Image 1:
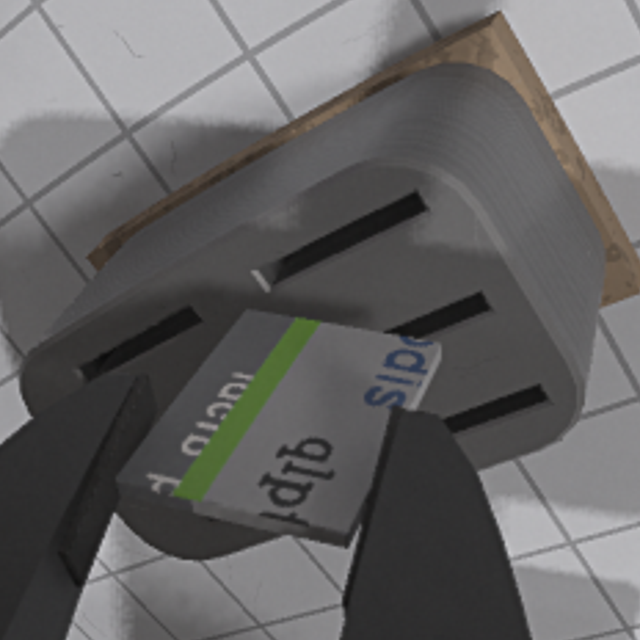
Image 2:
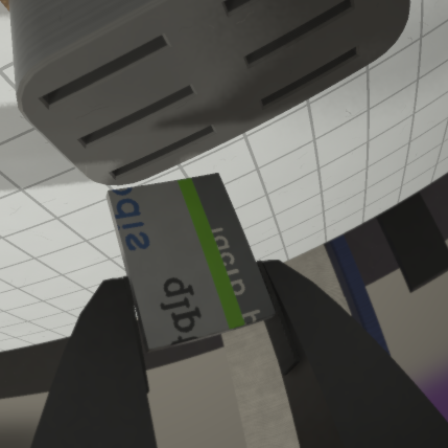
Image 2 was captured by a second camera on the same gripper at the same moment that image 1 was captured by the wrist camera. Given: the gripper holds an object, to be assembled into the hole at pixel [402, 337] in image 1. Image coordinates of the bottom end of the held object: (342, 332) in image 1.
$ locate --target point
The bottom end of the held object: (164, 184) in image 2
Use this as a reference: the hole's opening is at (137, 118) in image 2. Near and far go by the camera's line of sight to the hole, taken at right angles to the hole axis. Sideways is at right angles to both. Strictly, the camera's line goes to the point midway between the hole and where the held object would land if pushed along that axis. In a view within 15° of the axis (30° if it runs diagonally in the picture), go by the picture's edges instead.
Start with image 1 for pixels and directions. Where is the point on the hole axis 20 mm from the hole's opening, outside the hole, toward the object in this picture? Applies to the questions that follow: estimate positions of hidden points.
(360, 433)
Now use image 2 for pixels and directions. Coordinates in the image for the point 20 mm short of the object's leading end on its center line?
(195, 274)
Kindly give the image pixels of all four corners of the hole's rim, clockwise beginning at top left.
(80, 139), (190, 86), (194, 94), (86, 146)
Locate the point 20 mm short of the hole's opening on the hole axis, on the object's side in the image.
(161, 202)
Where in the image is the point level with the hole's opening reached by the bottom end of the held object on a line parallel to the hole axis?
(151, 140)
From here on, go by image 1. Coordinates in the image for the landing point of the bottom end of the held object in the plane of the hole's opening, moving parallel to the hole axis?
(368, 282)
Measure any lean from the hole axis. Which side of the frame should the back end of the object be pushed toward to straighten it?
Right
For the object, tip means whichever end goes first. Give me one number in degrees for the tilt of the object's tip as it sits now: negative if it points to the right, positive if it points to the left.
-4°
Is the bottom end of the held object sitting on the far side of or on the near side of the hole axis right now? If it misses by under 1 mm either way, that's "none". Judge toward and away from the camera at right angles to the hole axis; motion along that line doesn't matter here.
near side
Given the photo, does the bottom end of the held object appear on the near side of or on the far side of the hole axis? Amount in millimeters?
near side, 5.4 mm
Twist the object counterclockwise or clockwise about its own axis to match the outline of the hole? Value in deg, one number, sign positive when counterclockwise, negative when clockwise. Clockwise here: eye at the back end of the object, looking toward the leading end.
34
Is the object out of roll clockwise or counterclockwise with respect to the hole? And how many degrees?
clockwise, 34°
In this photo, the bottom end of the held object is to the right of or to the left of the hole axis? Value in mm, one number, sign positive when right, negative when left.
-6.9
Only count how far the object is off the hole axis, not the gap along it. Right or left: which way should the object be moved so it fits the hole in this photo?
right
